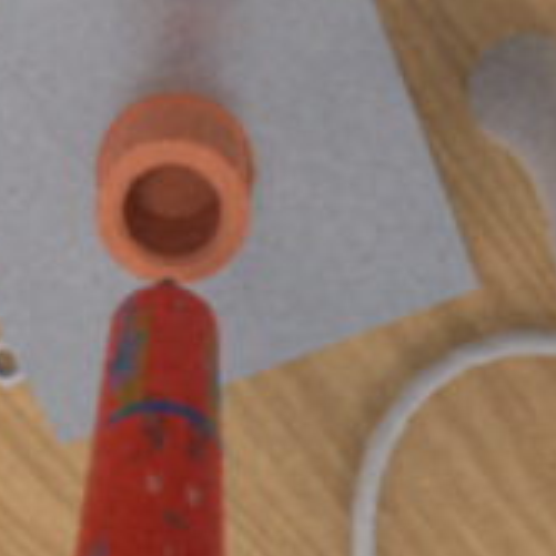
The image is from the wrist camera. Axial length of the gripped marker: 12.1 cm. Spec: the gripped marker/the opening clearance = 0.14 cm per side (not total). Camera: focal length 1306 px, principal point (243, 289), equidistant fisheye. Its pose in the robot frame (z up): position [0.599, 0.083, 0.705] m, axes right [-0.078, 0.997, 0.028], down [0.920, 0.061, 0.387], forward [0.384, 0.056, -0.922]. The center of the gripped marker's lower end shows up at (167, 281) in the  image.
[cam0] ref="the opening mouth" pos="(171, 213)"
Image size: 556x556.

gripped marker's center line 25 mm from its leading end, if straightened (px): (163, 338)
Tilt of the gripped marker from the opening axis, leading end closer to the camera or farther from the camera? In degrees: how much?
0°
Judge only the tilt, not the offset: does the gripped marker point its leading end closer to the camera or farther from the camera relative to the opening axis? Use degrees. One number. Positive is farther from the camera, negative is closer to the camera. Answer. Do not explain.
0
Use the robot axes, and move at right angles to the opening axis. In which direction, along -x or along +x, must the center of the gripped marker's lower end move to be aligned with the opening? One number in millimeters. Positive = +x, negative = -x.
0.8
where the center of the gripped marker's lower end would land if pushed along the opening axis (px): (172, 210)
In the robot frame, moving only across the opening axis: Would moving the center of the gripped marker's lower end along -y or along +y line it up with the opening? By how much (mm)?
0.0 mm
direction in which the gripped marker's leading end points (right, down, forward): [-0.03, -0.39, 0.92]
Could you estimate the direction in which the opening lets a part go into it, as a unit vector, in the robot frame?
[0.00, 0.00, -1.00]
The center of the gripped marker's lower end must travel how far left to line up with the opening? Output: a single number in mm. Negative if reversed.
0.0
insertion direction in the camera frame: [-0.03, -0.39, 0.92]
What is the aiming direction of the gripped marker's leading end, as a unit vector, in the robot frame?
[0.00, 0.00, -1.00]
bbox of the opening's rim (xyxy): [121, 165, 222, 260]
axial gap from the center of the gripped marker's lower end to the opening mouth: 40.3 mm
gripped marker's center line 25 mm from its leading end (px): (163, 338)
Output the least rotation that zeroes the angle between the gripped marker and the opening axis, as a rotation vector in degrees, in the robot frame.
[0, 0, 0]
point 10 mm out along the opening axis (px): (170, 229)
